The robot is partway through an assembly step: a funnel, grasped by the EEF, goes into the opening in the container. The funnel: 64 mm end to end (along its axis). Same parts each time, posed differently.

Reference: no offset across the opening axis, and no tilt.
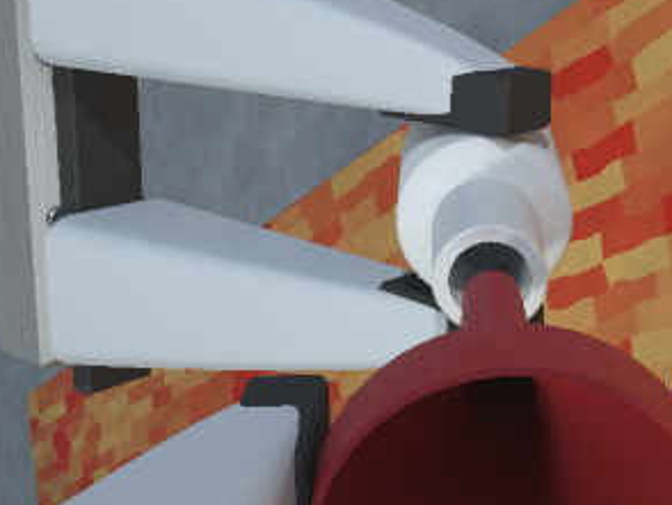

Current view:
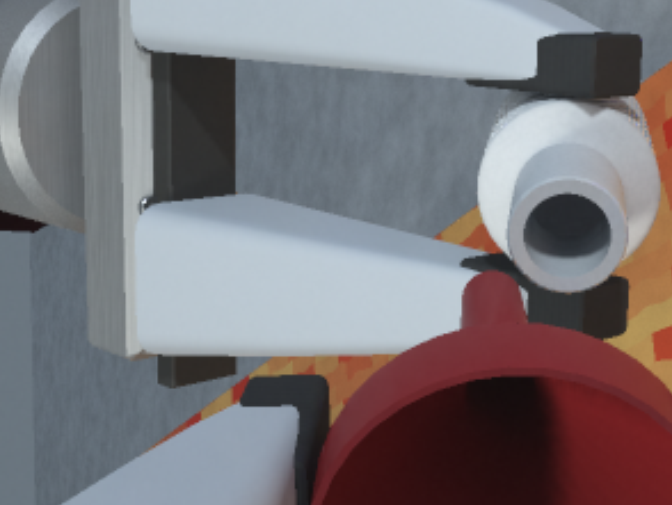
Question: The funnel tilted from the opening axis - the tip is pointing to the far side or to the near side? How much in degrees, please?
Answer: 4° to the near side
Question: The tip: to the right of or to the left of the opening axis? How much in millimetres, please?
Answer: 9.3 mm left
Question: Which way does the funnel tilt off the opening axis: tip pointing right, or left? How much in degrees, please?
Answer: 6° left
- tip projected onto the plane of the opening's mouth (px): [492, 295]
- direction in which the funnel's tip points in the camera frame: [-0.01, -0.35, 0.94]

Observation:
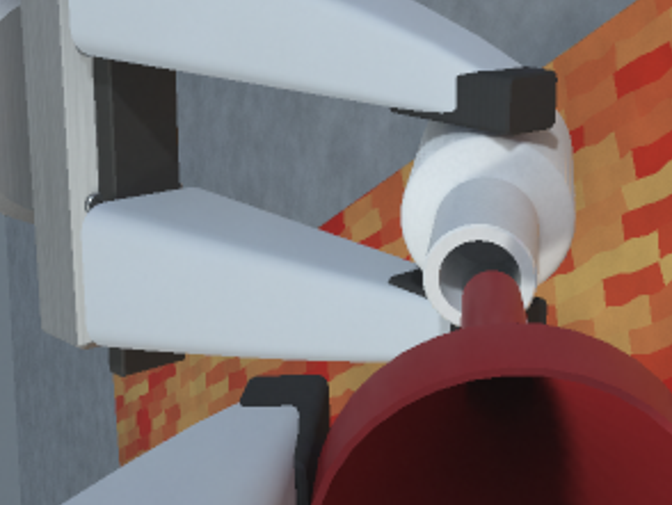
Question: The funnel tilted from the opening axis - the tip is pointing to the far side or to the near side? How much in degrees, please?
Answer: 1° to the far side
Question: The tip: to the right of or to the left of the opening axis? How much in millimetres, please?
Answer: 2.0 mm right
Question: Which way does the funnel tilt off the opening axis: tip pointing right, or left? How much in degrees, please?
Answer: 4° left
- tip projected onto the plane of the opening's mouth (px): [494, 274]
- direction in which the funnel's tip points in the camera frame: [-0.01, -0.35, 0.94]

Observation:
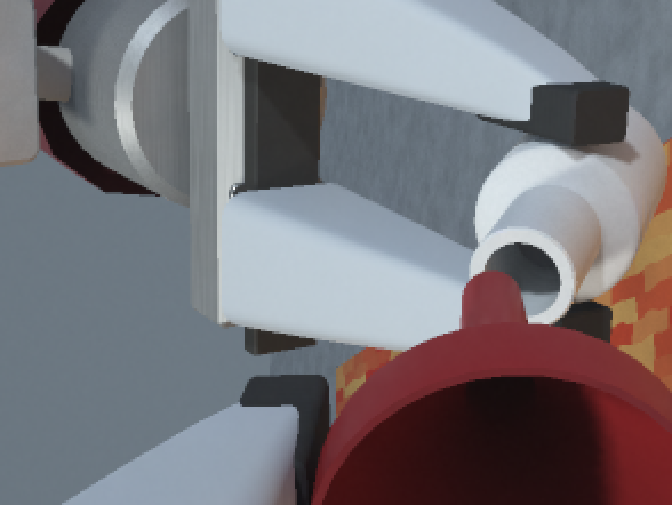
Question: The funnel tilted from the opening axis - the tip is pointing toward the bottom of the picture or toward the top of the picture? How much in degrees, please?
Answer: 0°
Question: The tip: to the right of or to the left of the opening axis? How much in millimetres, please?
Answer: 0.2 mm left
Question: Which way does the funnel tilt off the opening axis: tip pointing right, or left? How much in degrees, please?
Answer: 16° left
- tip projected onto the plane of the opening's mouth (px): [521, 254]
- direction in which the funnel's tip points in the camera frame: [-0.01, -0.35, 0.94]
